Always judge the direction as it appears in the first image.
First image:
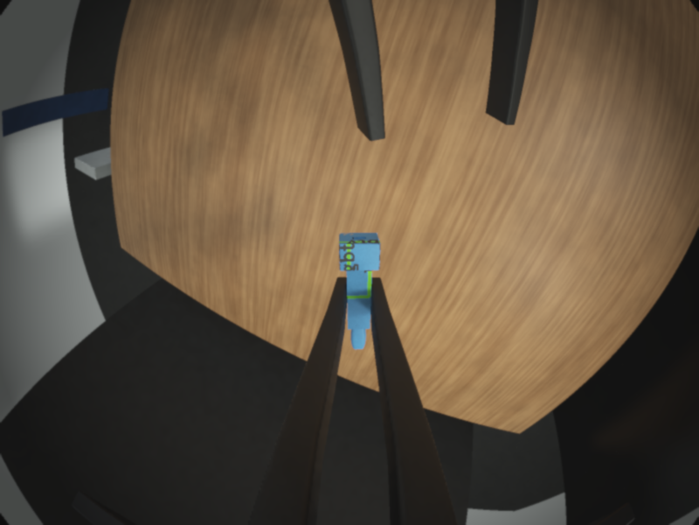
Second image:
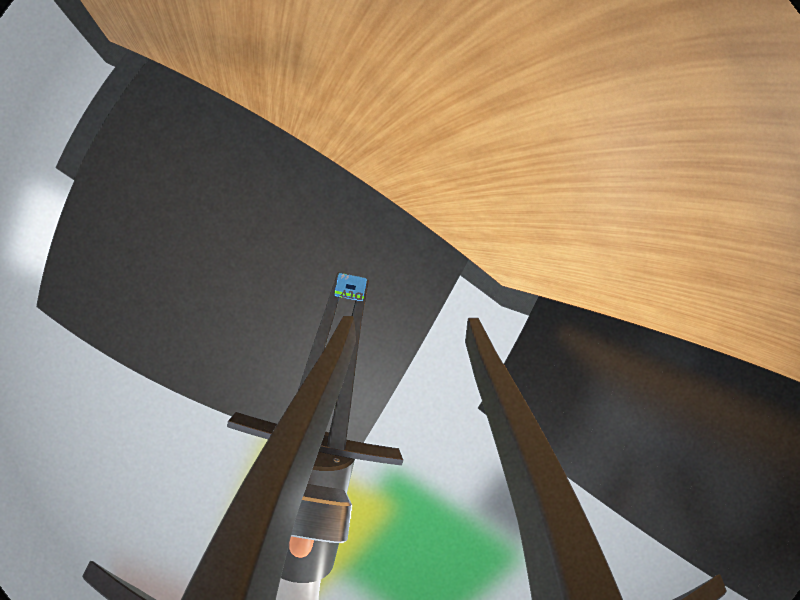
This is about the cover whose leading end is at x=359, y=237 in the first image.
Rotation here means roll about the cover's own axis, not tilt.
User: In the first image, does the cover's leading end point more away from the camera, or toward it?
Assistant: toward
